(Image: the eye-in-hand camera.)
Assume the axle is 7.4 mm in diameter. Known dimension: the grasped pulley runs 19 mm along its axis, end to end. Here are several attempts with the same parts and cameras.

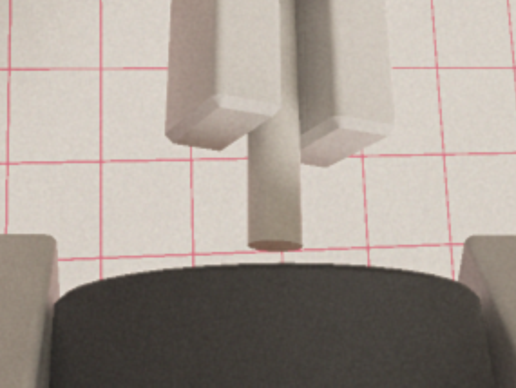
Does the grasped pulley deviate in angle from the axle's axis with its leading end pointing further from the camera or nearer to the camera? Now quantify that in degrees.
0 degrees
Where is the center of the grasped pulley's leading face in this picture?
(262, 303)

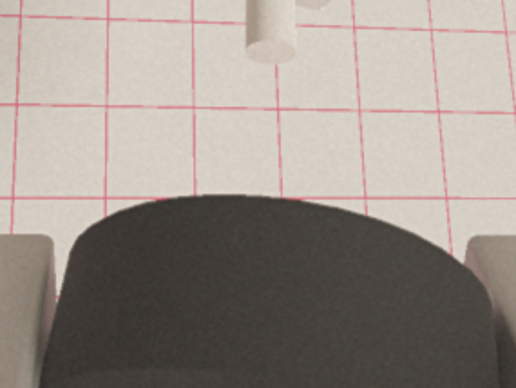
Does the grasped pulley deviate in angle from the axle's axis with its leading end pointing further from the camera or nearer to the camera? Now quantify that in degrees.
8 degrees further
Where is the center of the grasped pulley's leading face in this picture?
(272, 292)

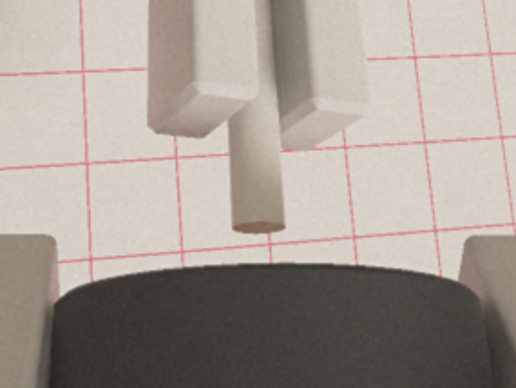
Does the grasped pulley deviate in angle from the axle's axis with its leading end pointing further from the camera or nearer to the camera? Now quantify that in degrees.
0 degrees
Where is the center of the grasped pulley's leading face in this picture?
(262, 303)

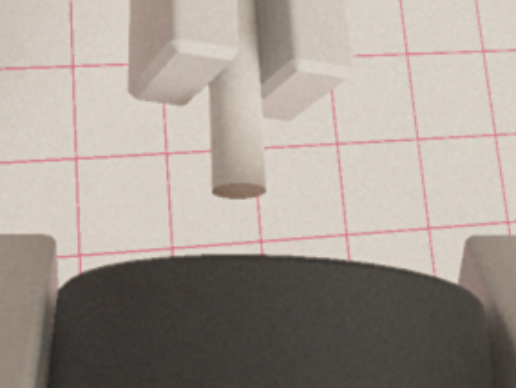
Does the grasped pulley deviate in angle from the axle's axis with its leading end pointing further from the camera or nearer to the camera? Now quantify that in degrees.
0 degrees
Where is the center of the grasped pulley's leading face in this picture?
(265, 302)

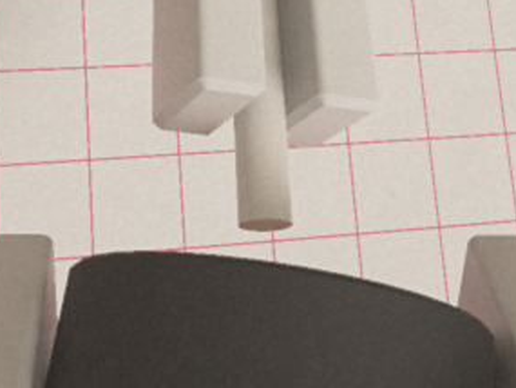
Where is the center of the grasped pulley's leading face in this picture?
(273, 303)

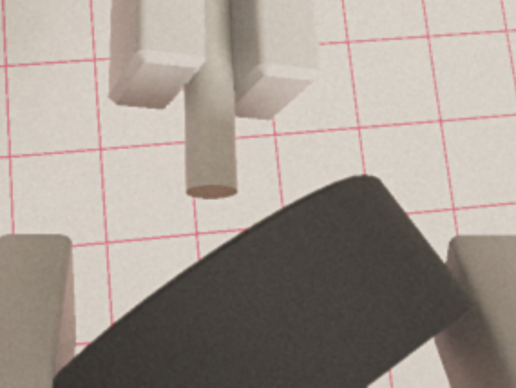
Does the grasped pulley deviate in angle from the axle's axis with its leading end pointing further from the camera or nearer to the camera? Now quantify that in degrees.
0 degrees
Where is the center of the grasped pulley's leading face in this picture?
(209, 297)

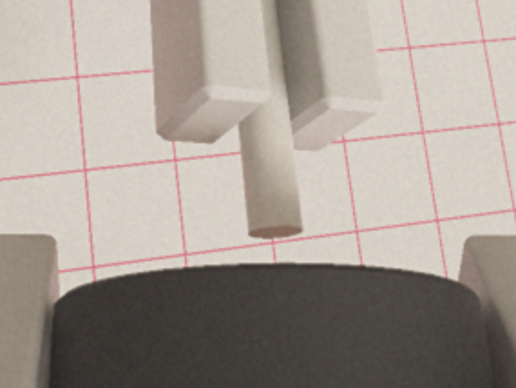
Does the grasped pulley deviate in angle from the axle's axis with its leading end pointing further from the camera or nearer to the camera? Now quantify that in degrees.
0 degrees
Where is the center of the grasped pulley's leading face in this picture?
(262, 303)

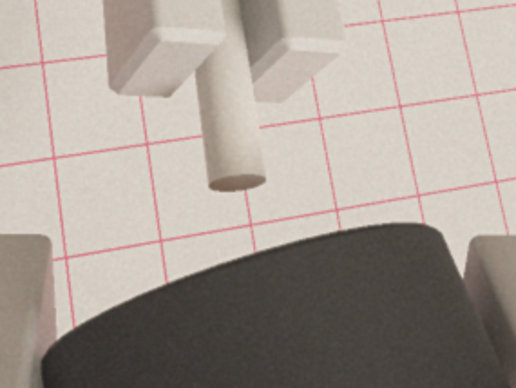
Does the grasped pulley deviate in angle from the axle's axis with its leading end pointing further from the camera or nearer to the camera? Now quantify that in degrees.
0 degrees
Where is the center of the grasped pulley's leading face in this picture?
(242, 300)
